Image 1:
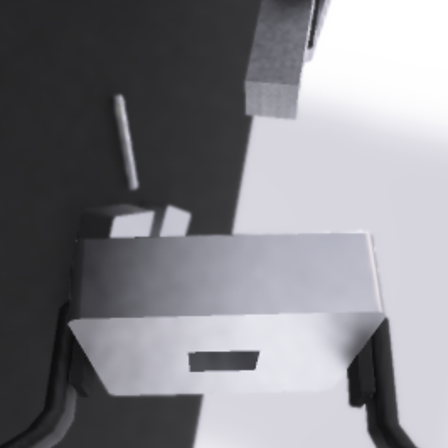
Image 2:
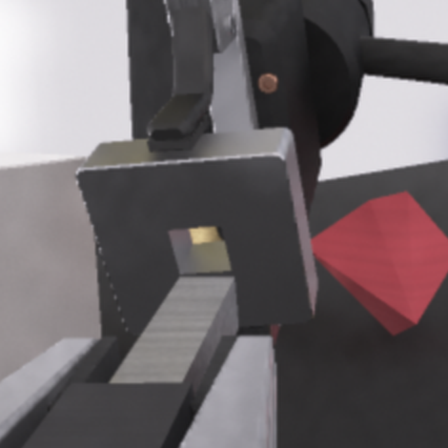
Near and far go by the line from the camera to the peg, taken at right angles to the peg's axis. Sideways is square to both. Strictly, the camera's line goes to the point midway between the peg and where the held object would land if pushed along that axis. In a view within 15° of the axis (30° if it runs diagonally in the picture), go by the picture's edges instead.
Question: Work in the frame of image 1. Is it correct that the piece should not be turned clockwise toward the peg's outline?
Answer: Yes

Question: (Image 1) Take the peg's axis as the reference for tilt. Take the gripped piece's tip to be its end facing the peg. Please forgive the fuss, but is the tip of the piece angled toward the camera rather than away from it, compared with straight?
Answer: No

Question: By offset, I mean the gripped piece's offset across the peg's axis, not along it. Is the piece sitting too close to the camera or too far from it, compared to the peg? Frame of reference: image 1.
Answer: Too far

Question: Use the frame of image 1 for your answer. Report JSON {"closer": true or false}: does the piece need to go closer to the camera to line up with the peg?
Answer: {"closer": true}

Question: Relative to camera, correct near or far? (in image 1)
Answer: Near

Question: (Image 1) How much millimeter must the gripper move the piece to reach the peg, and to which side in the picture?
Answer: 2.4 mm to the right

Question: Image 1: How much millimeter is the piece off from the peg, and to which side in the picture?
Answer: 2.4 mm to the left

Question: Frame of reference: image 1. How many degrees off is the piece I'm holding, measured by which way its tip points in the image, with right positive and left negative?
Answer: -12°

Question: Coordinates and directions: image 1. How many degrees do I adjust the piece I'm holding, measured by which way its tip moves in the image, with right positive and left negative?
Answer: 12°
